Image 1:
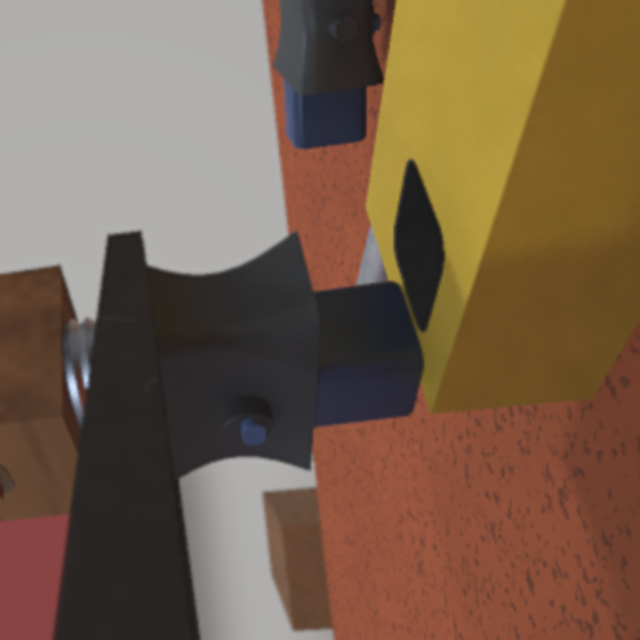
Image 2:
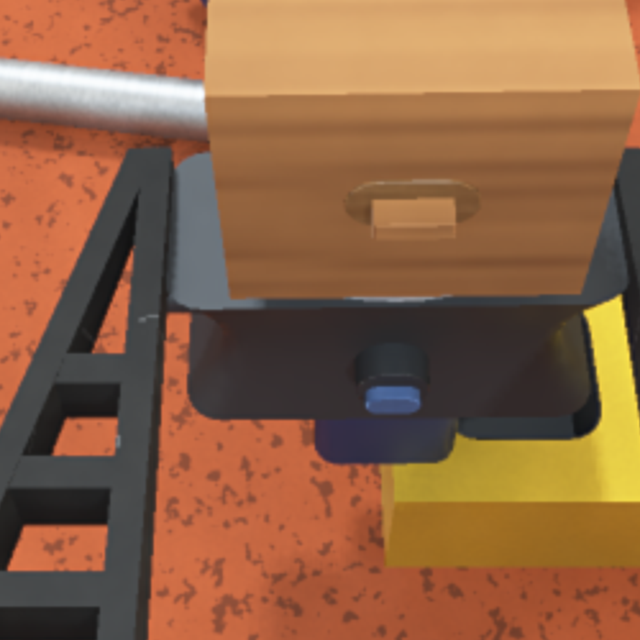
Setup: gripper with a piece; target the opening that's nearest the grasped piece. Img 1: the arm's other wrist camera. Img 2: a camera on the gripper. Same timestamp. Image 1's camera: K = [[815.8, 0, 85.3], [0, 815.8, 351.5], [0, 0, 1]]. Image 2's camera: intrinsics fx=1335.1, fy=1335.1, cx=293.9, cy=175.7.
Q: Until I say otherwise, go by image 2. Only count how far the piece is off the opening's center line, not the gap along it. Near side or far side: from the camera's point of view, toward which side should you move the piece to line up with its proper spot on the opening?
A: Far side
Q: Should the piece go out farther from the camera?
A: Yes
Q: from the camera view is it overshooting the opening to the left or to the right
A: to the left
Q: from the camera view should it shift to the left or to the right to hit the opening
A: to the right
